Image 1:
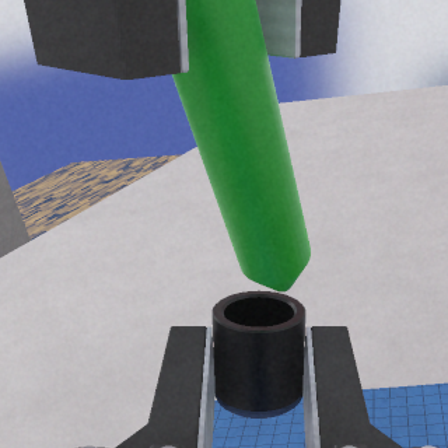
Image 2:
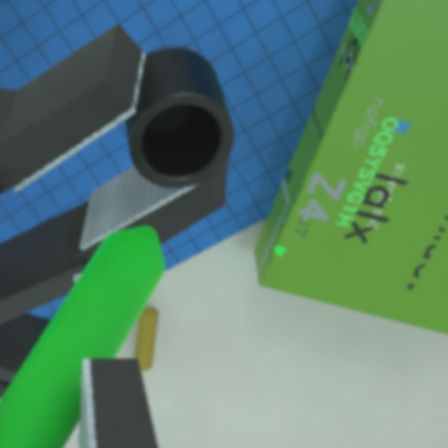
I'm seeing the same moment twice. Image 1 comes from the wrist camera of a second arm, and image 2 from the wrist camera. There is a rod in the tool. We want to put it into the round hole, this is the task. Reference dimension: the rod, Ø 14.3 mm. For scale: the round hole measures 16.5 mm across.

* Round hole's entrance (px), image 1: (258, 309)
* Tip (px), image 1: (283, 285)
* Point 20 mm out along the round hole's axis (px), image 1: (258, 226)
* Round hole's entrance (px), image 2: (181, 143)
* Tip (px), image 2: (148, 233)
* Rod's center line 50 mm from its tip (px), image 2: (45, 401)
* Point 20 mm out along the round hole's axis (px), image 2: (193, 195)
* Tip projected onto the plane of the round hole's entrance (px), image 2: (142, 200)
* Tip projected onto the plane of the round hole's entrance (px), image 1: (282, 339)
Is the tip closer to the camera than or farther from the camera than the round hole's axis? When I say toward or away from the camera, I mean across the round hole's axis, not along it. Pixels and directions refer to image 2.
Farther
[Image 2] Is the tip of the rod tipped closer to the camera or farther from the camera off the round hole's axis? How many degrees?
0°
